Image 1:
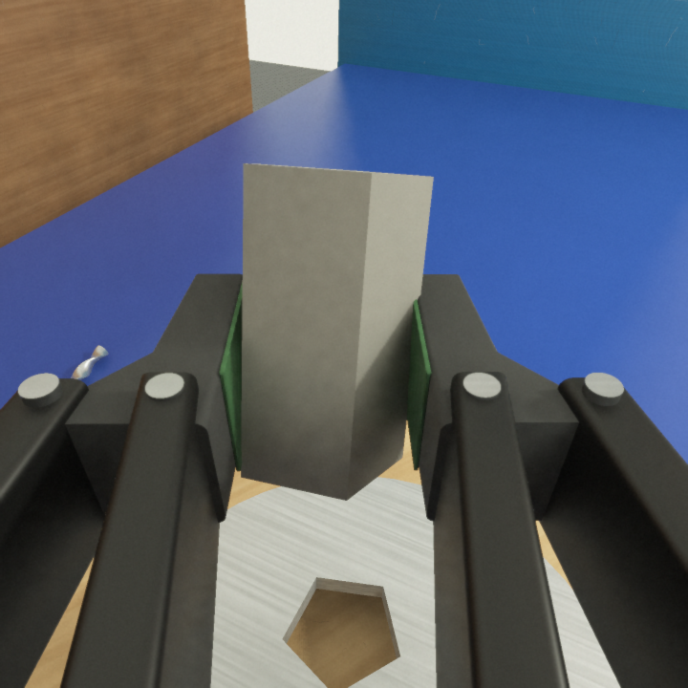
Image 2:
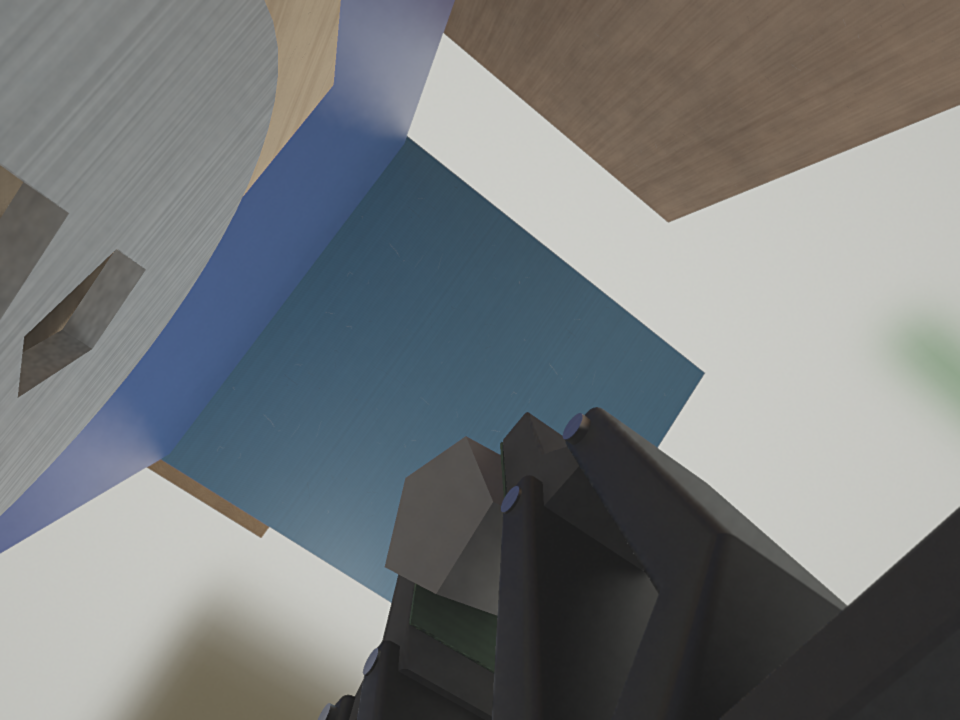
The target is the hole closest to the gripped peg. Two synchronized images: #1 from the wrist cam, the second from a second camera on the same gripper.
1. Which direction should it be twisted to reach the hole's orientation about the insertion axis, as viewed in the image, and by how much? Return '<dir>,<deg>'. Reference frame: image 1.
clockwise,26
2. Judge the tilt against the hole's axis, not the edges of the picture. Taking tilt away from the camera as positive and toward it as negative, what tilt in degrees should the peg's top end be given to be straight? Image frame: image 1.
-21°
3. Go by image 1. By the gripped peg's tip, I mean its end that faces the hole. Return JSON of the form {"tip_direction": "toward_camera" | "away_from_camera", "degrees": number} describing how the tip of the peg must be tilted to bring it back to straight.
{"tip_direction": "away_from_camera", "degrees": 21}
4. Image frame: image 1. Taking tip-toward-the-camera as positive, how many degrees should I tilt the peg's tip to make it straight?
-21 degrees
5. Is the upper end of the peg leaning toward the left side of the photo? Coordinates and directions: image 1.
No
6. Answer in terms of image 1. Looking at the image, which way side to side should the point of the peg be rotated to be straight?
Right
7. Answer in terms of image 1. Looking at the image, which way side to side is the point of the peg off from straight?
Left
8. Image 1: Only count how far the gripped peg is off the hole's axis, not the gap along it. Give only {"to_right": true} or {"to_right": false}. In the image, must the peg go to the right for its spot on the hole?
{"to_right": true}
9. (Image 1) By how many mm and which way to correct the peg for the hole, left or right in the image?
6 mm right
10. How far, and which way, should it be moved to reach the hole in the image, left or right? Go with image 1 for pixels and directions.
6 mm right
